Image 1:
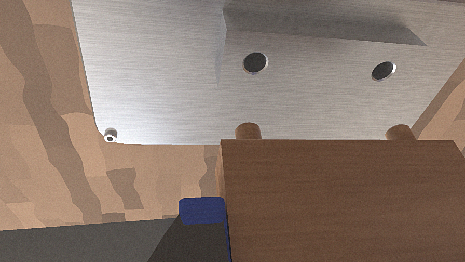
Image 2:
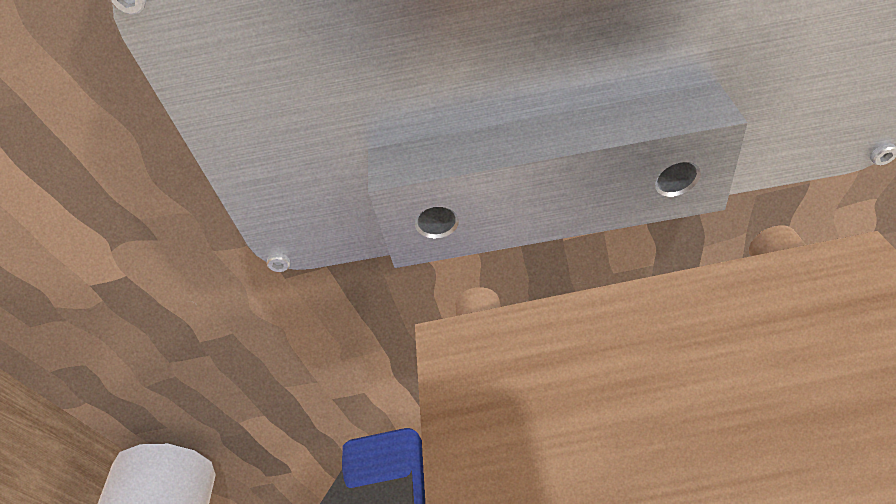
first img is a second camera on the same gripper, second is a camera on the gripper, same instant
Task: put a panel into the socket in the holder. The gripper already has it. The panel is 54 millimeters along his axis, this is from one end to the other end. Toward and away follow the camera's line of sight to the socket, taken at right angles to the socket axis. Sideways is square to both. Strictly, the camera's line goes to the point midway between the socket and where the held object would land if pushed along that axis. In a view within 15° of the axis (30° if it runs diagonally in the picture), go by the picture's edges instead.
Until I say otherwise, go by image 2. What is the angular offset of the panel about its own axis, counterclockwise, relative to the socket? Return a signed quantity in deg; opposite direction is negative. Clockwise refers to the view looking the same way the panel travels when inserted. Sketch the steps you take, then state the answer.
Across its leading end, its midline runs from [455, 304] to [792, 236]
Matched to the socket, that would run from [455, 301] to [791, 240]
So it's rolled about 2° counterclockwise
Answer: 2
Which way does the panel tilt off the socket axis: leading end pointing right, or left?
Left
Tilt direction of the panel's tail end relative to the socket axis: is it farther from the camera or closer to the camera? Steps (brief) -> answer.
If it were straight, the panel would be seen about 53° from end-on
It's seen about 47° from end-on
Its tail end leans 53 - 47 = 6° closer to the camera, so its leading end points farther from the camera
Answer: Closer
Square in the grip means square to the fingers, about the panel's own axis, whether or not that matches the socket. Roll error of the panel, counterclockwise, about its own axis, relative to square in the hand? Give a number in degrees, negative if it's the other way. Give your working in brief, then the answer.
Across its leading end, its midline runs from [455, 304] to [792, 236]
Square in the fingers, that would run from [456, 308] to [793, 232]
So it's rolled about 2° clockwise
Answer: -2
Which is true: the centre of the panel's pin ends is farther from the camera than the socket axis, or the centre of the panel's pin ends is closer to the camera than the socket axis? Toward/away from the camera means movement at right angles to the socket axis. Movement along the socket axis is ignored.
Closer
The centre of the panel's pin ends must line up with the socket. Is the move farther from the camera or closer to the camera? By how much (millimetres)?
4.4 mm farther
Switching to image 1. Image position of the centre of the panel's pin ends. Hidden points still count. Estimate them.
[324, 129]
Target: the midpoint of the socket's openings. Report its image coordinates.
[322, 67]
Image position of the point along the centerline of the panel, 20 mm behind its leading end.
[346, 191]
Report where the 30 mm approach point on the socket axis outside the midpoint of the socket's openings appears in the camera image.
[358, 131]
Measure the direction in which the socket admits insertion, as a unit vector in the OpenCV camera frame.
[-0.13, -0.71, 0.70]
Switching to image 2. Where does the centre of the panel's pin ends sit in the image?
[621, 271]
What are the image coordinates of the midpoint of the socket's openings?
[556, 201]
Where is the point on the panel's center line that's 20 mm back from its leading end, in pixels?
[666, 373]
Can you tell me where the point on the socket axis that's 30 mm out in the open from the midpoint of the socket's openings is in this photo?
[596, 330]
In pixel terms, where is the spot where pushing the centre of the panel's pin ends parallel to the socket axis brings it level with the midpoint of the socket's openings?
[584, 173]
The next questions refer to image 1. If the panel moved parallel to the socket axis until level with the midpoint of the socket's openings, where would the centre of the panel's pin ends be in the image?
[301, 81]
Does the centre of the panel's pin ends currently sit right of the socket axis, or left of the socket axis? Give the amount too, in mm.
7.8 mm left
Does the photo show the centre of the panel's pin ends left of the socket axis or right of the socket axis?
Left
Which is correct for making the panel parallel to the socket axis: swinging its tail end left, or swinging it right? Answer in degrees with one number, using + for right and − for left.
5
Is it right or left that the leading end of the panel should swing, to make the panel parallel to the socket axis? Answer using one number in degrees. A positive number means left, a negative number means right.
5
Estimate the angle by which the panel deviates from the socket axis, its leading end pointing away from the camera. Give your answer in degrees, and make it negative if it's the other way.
-5
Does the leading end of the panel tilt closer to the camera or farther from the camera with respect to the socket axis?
Closer
